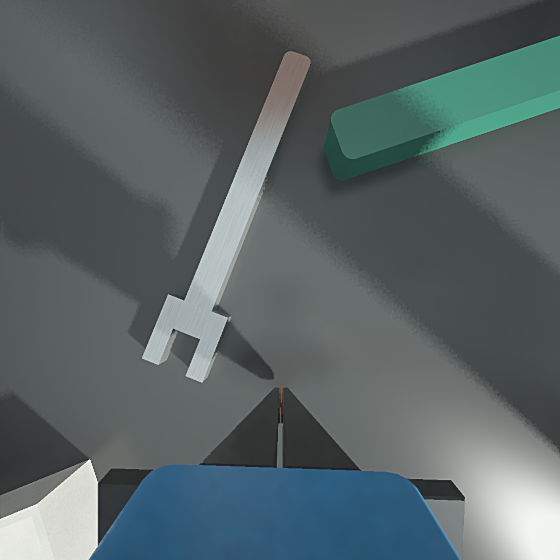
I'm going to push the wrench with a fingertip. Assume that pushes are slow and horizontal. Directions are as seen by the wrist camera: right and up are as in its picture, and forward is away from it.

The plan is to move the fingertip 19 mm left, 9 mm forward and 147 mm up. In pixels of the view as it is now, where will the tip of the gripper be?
[249, 139]

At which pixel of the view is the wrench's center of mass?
[233, 223]

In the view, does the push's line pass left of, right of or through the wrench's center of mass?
Right of it

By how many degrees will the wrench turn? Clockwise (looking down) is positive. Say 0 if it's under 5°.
-11

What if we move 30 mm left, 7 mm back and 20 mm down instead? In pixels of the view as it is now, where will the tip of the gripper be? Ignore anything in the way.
[224, 435]

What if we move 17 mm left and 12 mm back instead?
[248, 401]

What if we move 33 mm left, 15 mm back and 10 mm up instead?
[215, 384]

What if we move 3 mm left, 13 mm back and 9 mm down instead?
[276, 420]
